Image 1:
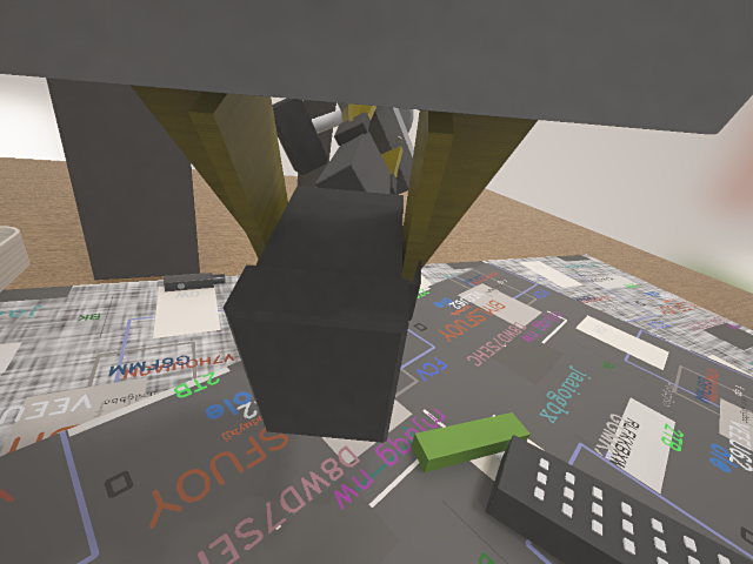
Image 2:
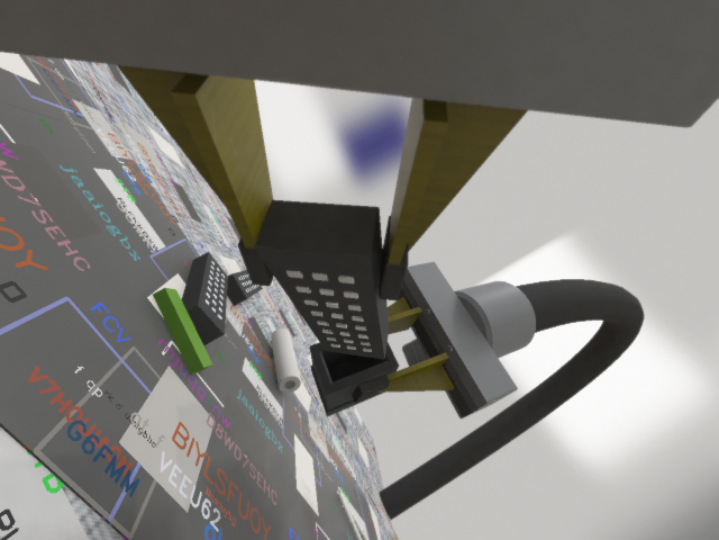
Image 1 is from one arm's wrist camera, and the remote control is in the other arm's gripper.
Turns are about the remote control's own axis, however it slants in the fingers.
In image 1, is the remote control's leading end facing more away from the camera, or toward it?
Toward

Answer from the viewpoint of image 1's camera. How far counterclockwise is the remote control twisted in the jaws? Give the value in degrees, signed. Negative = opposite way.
4

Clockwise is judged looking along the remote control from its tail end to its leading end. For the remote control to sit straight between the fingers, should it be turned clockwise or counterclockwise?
Counterclockwise

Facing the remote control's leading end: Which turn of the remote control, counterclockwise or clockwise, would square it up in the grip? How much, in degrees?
4° clockwise
